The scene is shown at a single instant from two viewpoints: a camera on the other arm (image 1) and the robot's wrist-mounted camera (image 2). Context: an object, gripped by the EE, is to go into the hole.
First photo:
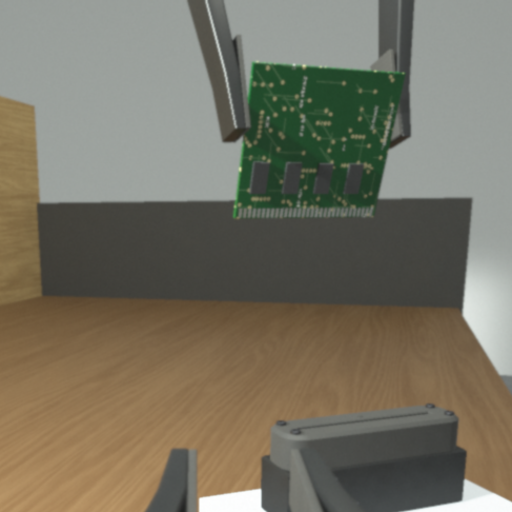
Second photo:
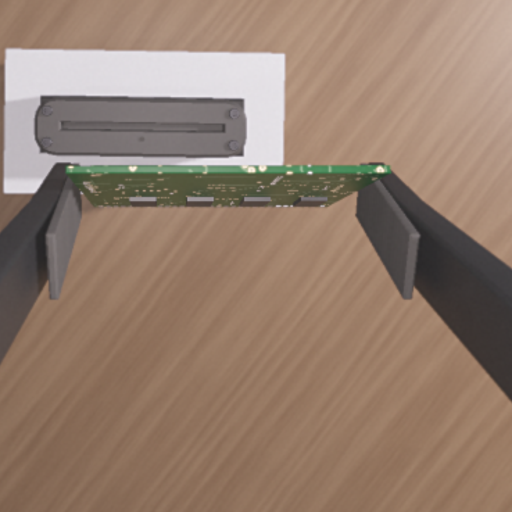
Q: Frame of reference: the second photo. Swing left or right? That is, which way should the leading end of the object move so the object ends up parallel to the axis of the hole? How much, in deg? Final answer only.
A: 0.2° right
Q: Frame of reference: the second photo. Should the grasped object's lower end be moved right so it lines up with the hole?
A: No
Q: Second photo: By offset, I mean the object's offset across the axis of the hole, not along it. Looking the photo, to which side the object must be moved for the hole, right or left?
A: Left
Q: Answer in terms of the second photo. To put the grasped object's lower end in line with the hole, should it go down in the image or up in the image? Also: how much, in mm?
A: 16.9 mm up
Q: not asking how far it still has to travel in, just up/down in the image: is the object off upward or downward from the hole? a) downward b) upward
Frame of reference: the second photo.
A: a
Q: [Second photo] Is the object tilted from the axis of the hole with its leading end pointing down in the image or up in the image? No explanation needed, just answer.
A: Down
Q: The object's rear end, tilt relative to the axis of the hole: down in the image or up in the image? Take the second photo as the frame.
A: Up
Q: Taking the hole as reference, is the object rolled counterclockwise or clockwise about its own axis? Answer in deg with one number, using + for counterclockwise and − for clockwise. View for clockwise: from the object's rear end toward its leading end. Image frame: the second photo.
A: 1.0
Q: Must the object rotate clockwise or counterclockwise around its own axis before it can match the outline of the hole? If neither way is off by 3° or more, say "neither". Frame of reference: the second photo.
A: neither
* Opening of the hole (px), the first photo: [366, 419]
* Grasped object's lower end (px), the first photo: [306, 217]
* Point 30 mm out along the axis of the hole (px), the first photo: [369, 350]
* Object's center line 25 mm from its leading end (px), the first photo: [317, 154]
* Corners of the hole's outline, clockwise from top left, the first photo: [295, 427], [427, 411], [432, 413], [299, 428]
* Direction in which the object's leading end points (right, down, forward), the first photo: [-0.09, 0.87, 0.48]
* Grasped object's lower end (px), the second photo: [210, 204]
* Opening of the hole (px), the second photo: [142, 127]
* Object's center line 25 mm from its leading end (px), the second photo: [217, 191]
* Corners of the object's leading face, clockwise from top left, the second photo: [98, 201], [322, 201], [322, 207], [98, 207]
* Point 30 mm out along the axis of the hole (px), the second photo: [138, 131]
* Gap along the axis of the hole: 83.4 mm
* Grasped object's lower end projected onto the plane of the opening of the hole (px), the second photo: [197, 169]
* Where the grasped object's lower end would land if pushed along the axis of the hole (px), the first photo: [300, 414]
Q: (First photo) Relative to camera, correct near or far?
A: Near
